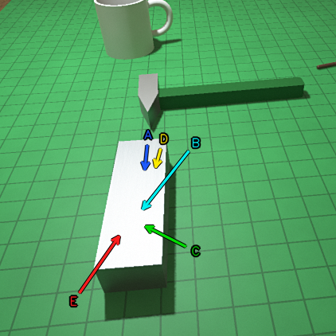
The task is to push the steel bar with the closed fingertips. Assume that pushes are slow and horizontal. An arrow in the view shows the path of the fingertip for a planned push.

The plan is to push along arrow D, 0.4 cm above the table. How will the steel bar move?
It slides along with almost no turn.

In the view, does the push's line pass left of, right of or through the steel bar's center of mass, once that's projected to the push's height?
Through it

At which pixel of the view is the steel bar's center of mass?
(139, 204)

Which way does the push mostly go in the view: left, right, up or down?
down

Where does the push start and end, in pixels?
From (160, 149) to (155, 166)
